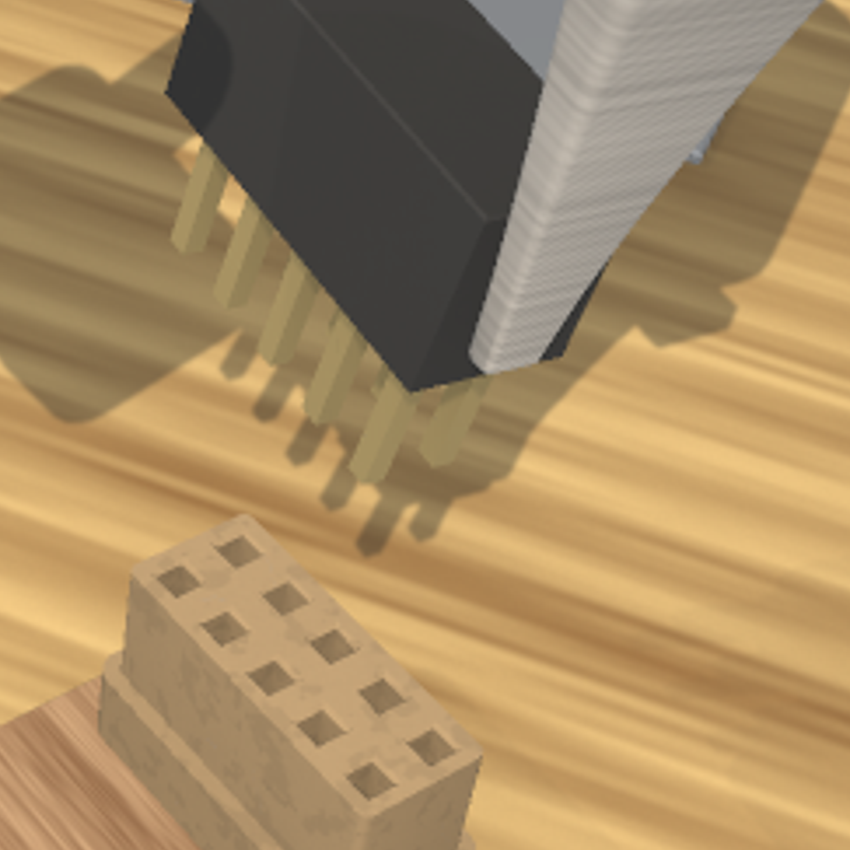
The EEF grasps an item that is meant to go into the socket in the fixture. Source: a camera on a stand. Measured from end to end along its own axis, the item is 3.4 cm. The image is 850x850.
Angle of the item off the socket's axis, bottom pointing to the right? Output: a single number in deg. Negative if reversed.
-10
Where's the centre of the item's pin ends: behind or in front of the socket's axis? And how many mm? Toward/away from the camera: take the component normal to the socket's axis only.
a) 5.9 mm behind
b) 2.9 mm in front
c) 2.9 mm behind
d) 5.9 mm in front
a
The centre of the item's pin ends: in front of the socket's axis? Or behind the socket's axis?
Behind
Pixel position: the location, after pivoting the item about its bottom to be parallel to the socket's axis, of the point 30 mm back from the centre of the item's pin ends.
(351, 80)
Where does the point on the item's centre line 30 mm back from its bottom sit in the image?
(412, 86)
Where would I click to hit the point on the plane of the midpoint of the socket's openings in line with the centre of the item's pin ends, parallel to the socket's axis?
(265, 609)
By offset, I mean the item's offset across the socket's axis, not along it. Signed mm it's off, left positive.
4.7 mm
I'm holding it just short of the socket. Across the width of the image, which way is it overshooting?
To the left.
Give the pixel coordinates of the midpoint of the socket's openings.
(303, 658)
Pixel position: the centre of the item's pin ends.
(307, 348)
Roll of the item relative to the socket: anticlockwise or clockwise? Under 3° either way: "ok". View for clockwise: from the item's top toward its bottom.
Clockwise
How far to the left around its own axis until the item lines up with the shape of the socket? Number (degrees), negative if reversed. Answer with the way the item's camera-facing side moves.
-5
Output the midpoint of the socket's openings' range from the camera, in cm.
26.6 cm
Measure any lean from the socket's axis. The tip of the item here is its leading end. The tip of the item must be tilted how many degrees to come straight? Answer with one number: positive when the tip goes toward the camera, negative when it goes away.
-2°
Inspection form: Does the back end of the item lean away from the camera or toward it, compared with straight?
The back end leans 2° away from the camera.
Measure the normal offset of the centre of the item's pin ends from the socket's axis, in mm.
7.6 mm
